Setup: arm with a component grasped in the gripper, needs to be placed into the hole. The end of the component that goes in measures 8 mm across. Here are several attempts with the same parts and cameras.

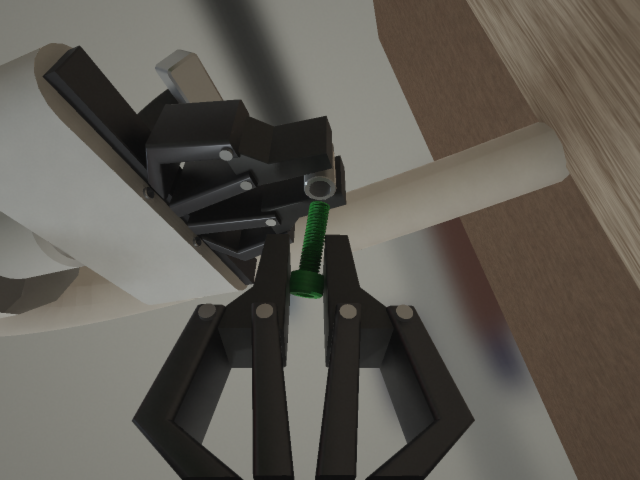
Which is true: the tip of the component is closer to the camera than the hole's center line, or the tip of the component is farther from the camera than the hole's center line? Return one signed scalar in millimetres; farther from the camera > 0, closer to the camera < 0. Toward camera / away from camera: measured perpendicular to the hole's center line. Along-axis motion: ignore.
2.1

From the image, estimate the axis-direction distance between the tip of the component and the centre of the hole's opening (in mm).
6.6

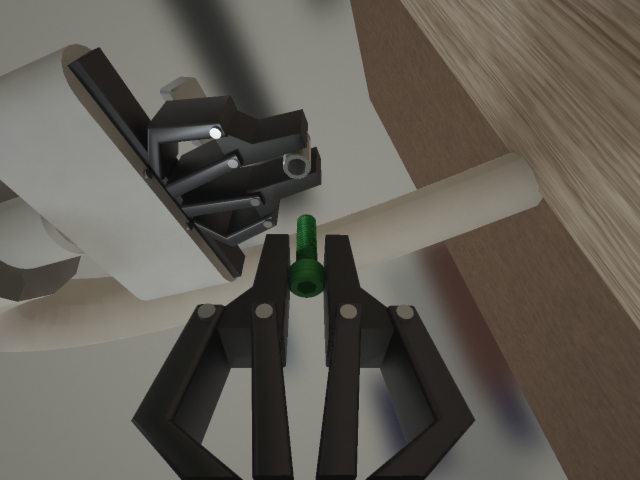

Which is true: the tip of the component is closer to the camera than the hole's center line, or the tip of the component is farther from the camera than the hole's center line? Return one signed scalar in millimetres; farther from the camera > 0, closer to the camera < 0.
7.9

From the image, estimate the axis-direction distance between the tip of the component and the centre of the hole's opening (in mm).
27.7

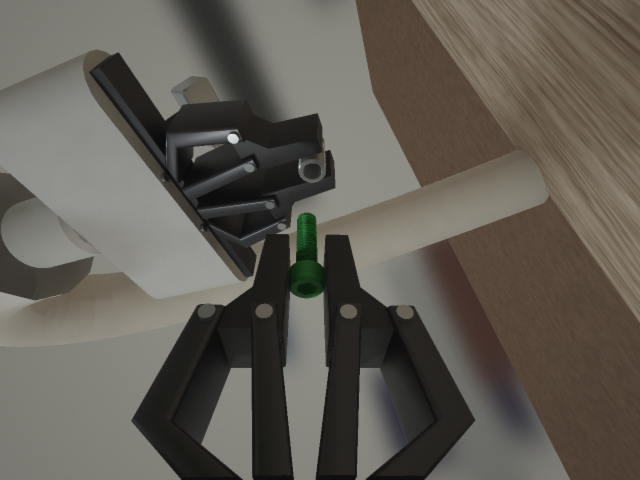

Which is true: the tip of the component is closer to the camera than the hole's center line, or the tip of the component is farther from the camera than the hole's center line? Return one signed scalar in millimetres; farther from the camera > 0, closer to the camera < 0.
4.1

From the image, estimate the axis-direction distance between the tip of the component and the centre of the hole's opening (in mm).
28.1

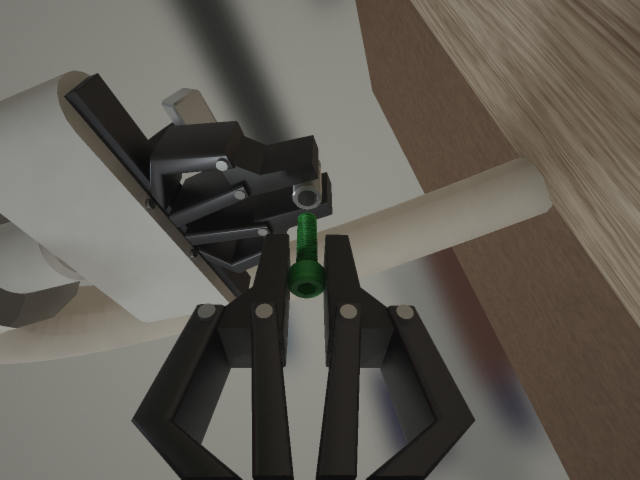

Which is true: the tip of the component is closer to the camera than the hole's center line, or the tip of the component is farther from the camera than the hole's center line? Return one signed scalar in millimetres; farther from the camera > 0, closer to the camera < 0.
1.7

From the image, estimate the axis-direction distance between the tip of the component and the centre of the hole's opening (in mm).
11.4

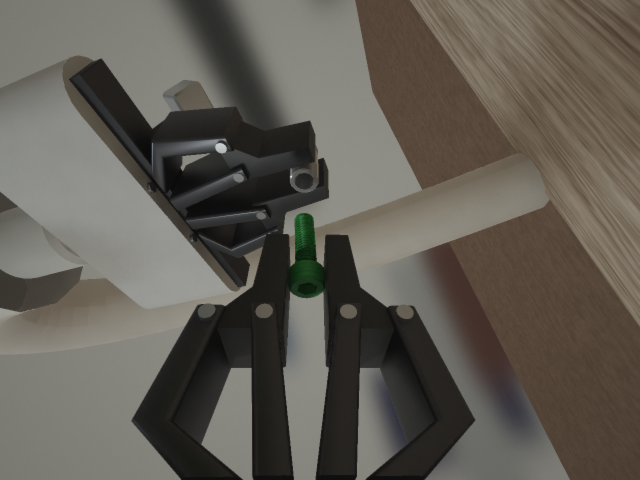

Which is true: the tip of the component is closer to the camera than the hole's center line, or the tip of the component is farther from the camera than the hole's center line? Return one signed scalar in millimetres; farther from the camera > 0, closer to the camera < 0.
4.5

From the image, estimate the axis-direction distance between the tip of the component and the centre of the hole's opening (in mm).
20.1

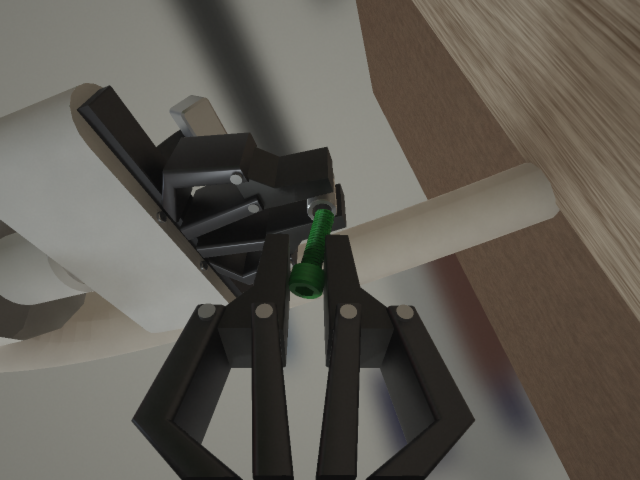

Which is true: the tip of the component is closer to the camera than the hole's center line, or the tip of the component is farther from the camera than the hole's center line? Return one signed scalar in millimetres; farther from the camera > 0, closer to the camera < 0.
-3.2

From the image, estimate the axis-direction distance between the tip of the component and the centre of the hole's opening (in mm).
6.0
